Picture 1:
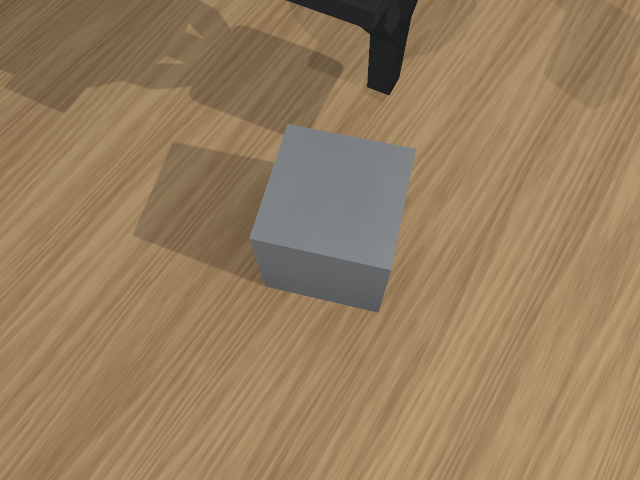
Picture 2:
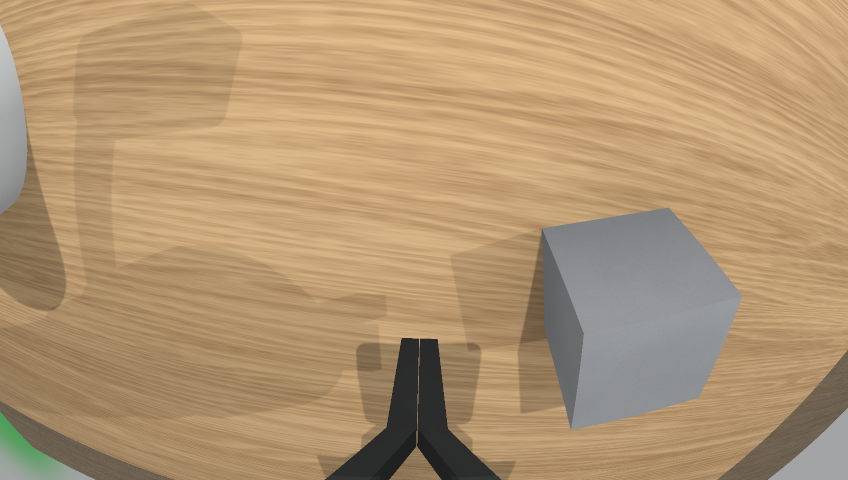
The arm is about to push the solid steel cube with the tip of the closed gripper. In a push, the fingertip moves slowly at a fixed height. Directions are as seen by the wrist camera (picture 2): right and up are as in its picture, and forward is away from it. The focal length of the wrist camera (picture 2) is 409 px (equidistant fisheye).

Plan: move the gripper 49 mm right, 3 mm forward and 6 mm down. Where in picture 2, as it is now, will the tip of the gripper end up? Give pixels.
(581, 359)

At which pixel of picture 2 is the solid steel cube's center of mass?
(627, 316)

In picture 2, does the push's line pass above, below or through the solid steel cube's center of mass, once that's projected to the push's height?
Below it

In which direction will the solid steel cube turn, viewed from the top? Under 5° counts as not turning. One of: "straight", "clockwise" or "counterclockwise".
counterclockwise

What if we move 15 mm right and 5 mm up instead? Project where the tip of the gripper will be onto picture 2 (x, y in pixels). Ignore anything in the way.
(474, 332)

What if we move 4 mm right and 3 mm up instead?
(435, 339)

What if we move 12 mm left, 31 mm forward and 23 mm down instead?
(387, 387)
